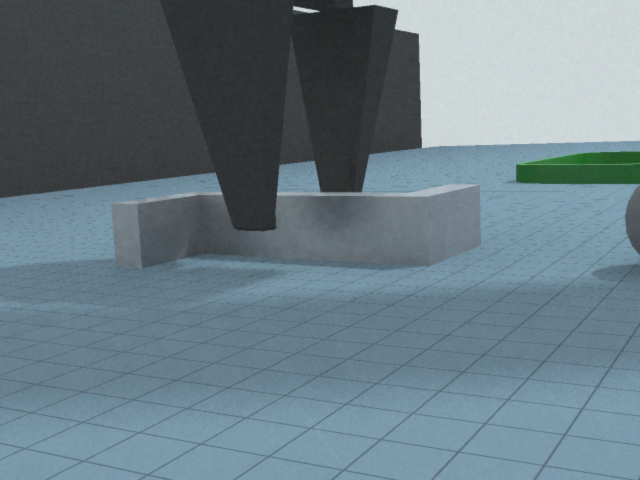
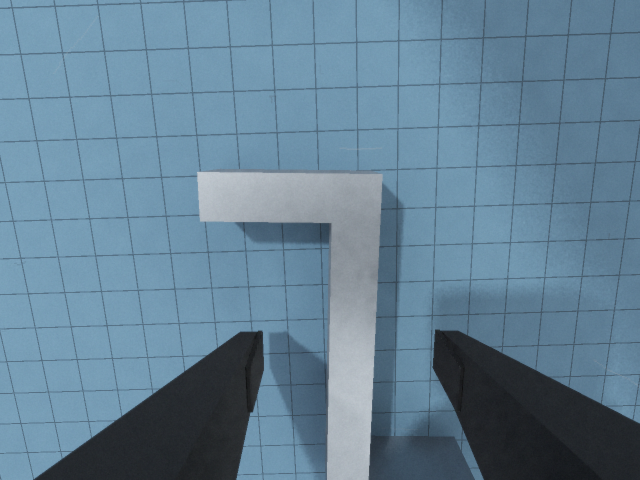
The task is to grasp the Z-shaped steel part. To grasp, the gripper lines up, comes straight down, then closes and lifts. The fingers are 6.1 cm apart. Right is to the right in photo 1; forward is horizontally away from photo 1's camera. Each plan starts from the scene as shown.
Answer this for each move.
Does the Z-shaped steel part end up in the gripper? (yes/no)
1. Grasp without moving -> yes
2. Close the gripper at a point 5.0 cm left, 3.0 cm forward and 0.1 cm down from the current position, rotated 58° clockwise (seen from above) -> no
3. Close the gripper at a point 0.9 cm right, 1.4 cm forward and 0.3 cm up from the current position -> yes
